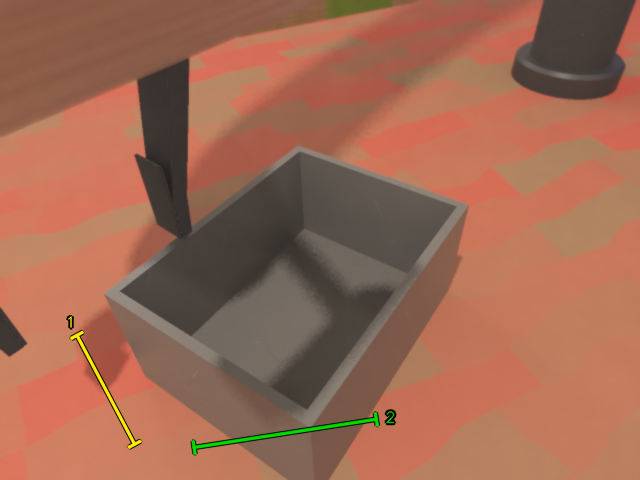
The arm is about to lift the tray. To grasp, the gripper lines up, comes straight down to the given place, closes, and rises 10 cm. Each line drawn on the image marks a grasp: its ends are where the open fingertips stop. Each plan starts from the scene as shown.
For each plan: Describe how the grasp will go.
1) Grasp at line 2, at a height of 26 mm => It slips out as the fingers close.
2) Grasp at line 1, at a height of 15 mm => The fingers miss it, and close on air.
